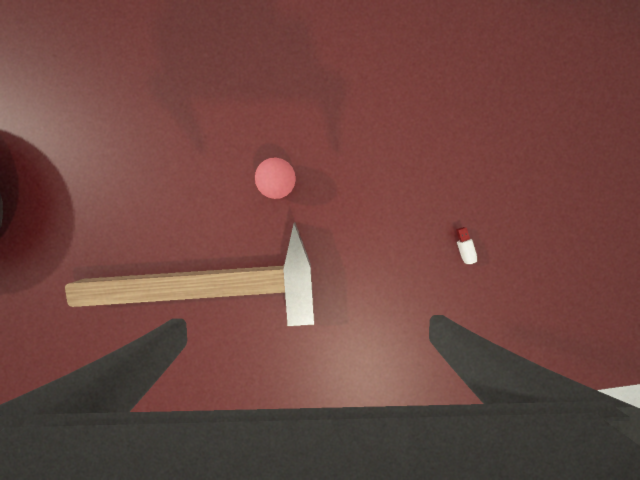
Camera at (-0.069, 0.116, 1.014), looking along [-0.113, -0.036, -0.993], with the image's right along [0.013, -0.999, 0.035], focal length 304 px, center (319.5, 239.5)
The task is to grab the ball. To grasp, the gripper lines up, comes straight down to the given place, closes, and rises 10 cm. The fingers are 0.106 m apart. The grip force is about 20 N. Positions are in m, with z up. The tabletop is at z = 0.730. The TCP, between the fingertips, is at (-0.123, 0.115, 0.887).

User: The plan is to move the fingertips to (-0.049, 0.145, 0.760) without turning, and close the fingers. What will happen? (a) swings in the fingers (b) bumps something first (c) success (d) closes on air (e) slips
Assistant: e

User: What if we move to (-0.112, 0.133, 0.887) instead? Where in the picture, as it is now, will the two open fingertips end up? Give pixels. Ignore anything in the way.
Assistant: (143, 306) and (390, 303)

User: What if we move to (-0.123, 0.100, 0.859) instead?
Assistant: (238, 309) and (436, 307)

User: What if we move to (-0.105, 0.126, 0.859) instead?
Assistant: (186, 275) and (390, 273)
